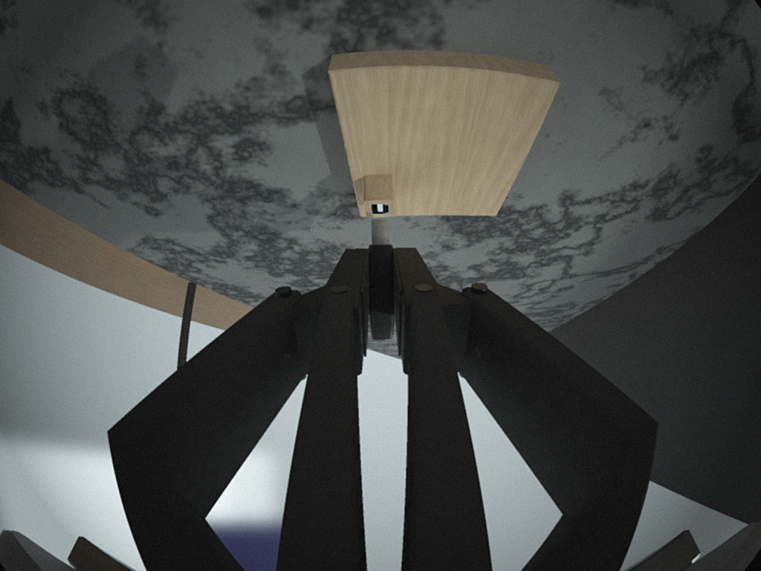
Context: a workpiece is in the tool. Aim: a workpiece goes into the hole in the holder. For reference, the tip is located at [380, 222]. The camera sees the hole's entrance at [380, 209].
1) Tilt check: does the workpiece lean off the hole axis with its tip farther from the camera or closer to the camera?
Closer
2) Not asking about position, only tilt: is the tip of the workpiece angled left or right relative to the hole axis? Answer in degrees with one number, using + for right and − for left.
-1
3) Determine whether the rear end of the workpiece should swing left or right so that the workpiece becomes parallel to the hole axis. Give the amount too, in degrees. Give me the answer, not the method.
1° left
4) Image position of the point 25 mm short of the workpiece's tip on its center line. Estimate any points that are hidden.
[381, 278]
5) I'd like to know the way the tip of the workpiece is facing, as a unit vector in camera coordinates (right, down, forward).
[-0.01, -0.99, 0.17]
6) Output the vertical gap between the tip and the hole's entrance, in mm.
6.9
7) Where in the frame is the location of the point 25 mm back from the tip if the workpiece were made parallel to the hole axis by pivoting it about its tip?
[380, 275]
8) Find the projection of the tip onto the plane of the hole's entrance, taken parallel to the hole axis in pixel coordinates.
[380, 209]
